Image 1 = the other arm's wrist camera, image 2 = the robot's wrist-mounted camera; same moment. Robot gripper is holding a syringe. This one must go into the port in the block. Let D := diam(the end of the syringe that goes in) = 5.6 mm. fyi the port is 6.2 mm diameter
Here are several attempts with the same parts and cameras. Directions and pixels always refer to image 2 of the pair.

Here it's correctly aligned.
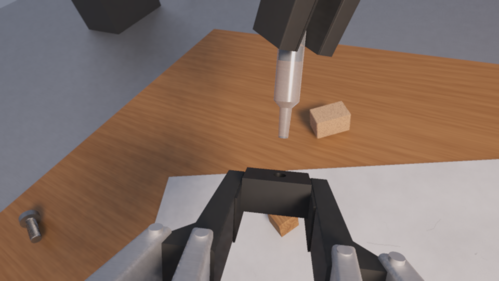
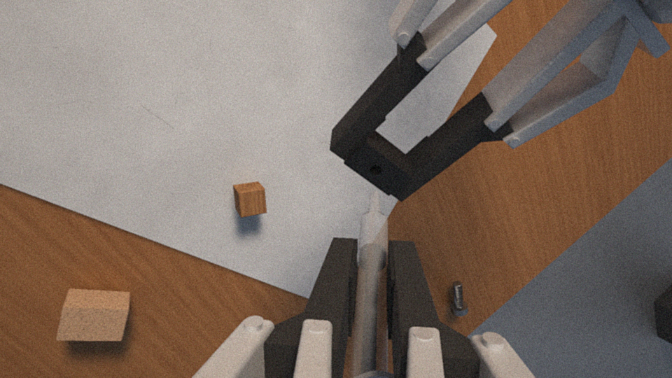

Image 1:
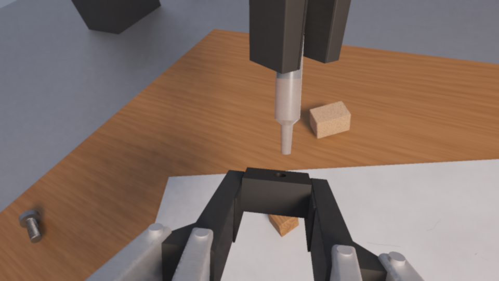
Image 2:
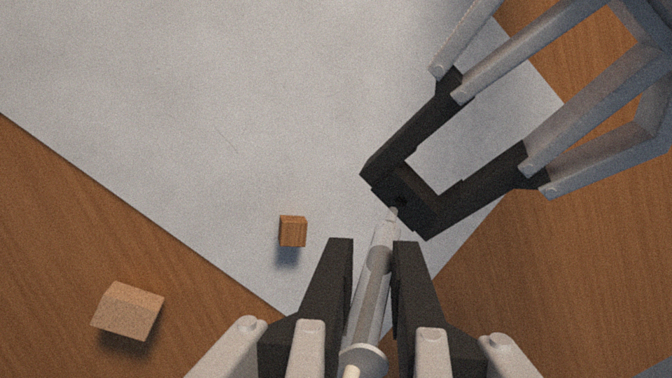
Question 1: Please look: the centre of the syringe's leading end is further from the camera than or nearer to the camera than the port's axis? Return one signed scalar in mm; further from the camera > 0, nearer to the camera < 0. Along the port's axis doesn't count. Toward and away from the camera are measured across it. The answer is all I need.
-0.4

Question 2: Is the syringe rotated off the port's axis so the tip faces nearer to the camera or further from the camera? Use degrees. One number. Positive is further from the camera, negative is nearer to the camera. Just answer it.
+2

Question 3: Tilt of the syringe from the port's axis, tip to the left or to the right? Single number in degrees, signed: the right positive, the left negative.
-5
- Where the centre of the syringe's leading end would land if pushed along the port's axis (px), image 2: [397, 199]
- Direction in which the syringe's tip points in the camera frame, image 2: [0.25, -0.47, 0.85]

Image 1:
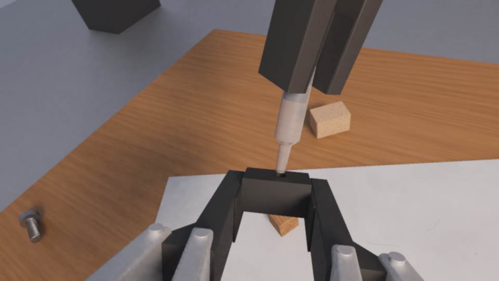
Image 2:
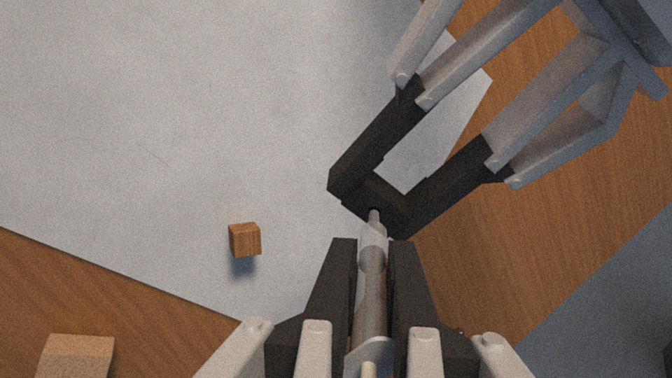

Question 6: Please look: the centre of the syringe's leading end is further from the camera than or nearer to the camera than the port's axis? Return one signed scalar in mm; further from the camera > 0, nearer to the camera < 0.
-0.1

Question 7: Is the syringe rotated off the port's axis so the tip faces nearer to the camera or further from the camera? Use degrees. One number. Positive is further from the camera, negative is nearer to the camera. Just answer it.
+9

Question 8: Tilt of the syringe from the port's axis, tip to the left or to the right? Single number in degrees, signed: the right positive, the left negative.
0
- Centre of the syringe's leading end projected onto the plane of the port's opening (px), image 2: [374, 211]
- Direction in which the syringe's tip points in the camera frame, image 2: [0.10, -0.43, 0.90]

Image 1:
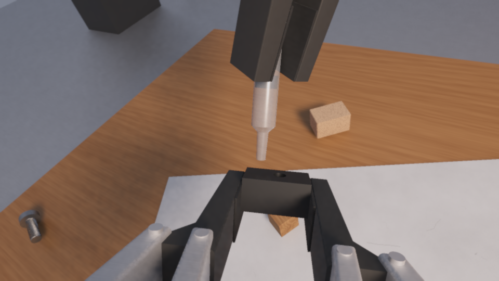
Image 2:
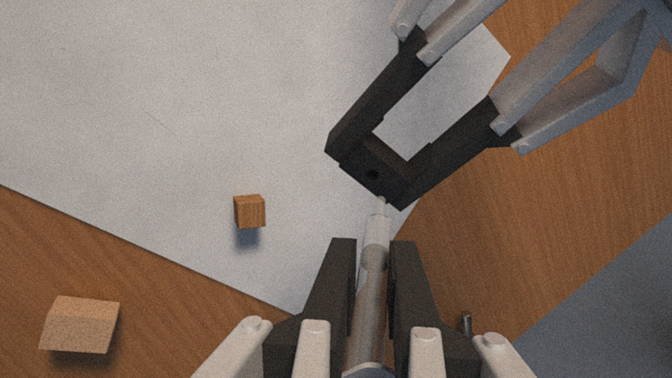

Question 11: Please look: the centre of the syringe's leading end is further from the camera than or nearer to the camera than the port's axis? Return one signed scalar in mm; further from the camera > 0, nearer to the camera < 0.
+9.7

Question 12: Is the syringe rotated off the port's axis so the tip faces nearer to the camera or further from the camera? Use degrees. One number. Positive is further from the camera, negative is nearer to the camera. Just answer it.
0

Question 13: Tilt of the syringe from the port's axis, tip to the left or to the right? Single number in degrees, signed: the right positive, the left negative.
0
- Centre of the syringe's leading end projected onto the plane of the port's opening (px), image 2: [381, 192]
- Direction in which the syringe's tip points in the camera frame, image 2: [0.15, -0.59, 0.79]
